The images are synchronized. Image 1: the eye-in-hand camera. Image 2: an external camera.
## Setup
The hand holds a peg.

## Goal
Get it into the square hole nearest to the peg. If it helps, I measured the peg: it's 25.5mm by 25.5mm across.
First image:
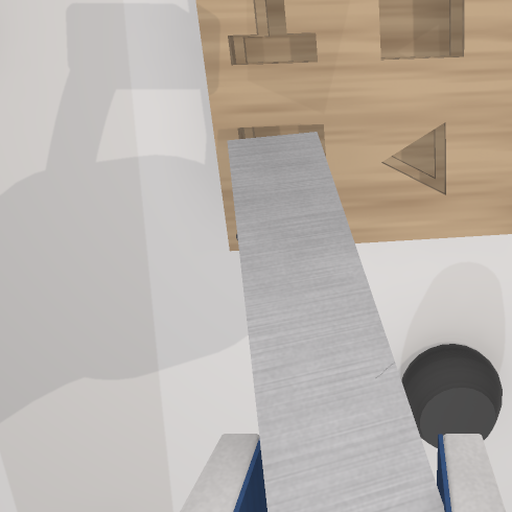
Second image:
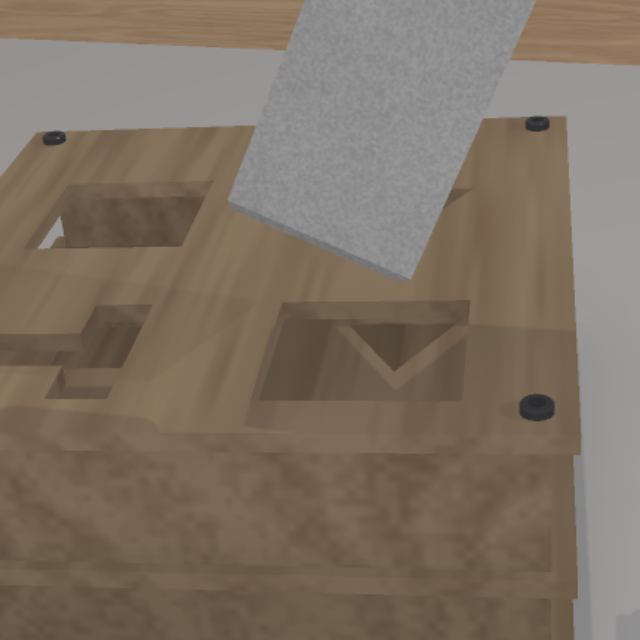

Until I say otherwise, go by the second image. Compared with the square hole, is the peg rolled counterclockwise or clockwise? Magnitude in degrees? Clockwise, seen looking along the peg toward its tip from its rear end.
clockwise, 2°

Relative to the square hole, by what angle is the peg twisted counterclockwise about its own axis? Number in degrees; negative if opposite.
-2

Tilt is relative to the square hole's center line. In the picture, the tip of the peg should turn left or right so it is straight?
right

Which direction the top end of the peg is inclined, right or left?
It is inclined to the right.

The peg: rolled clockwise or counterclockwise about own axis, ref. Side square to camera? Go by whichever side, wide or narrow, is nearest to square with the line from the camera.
clockwise

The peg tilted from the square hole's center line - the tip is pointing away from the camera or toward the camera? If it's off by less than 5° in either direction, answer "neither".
toward

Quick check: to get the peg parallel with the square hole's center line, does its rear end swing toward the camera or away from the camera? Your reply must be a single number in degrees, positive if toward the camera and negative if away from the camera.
9
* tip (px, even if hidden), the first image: (275, 168)
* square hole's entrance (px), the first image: (284, 167)
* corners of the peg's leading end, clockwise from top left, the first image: (231, 141), (312, 133), (314, 192), (241, 201)
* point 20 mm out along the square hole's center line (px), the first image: (276, 181)
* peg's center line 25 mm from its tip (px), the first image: (287, 223)
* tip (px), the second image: (327, 227)
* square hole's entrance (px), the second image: (365, 348)
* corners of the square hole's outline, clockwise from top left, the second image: (282, 302), (470, 300), (461, 401), (250, 400)
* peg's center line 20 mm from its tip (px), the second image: (385, 90)
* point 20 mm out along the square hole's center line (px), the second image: (356, 220)
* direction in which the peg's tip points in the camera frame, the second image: [-0.37, 0.86, 0.35]
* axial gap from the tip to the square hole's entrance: 19 mm
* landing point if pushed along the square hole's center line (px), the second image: (337, 348)
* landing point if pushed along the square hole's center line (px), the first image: (283, 155)
